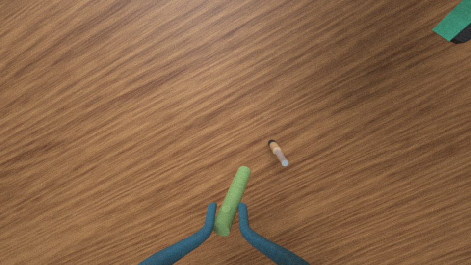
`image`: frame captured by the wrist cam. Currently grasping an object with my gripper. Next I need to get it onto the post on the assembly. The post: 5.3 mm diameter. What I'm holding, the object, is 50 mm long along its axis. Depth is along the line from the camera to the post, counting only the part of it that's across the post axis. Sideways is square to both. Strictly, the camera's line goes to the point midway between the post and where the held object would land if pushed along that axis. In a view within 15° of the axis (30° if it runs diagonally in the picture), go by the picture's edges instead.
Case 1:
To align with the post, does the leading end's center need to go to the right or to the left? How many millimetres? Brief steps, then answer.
Leading end at (244, 171), post at (285, 163)
Gap along the axis ≈ 10.6 mm
Pushed straight on, it lands at (243, 165)
Its miss has a component of 39.3 px to the left
Scale that way ≈ 1.28 px/mm
Offset = 39.3 / 1.28 = 30.7 mm
Answer: 30.7 mm right

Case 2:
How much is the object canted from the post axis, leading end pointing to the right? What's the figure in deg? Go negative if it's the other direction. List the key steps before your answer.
Leading end at (244, 171)
30 mm back along its center line: (232, 201)
If it were straight, that would be at (247, 194)
The difference has a component of 17.3 px to the left
At about 1.69 px/mm, that's 17.3 / 1.69 = 10.2 mm
Its back end leans asin(10.2 / 30) = 20° that way, so its leading end points to the right
Answer: 20

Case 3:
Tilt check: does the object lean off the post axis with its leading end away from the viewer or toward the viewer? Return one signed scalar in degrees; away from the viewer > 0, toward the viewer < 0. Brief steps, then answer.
Leading end at (244, 171)
30 mm back along its center line: (232, 201)
If it were straight, that would be at (247, 194)
The difference has a component of 3.5 px away from the viewer
At about 1.54 px/mm, that's 3.5 / 1.54 = 2.3 mm
Its back end leans asin(2.3 / 30) = 4° that way, so its leading end points toward the viewer
Answer: -4

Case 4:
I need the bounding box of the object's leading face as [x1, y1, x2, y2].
[238, 165, 251, 176]

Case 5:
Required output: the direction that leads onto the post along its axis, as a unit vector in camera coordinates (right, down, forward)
[0.00, -0.23, 0.97]

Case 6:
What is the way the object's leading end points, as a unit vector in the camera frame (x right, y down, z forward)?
[0.29, -0.41, 0.86]

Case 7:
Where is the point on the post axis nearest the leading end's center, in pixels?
(288, 169)

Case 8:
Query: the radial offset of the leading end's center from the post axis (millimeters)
32.3
